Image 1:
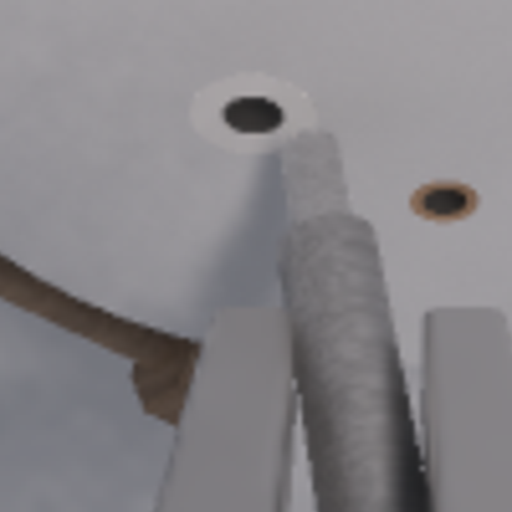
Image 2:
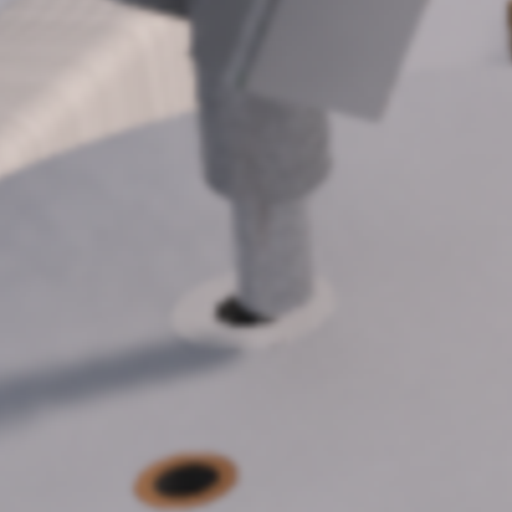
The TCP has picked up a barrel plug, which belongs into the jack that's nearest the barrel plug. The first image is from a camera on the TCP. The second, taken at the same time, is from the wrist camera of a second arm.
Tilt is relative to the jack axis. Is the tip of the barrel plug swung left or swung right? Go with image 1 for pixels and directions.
It's swung left.
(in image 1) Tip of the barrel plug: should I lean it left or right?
Right.
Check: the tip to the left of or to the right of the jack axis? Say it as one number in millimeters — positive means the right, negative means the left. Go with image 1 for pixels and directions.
+5
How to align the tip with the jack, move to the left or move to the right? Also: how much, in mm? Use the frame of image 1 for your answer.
5 mm left
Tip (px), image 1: [308, 142]
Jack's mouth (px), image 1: [253, 115]
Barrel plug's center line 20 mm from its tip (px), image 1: [342, 334]
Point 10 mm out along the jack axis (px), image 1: [248, 205]
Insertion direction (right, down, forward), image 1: [0.00, -0.71, 0.71]
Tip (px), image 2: [276, 300]
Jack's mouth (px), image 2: [253, 308]
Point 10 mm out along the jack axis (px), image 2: [234, 181]
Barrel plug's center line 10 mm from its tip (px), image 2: [267, 180]
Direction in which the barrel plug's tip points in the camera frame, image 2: [0.04, 0.87, 0.50]
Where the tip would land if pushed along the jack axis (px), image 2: [281, 336]
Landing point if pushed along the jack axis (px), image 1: [308, 117]
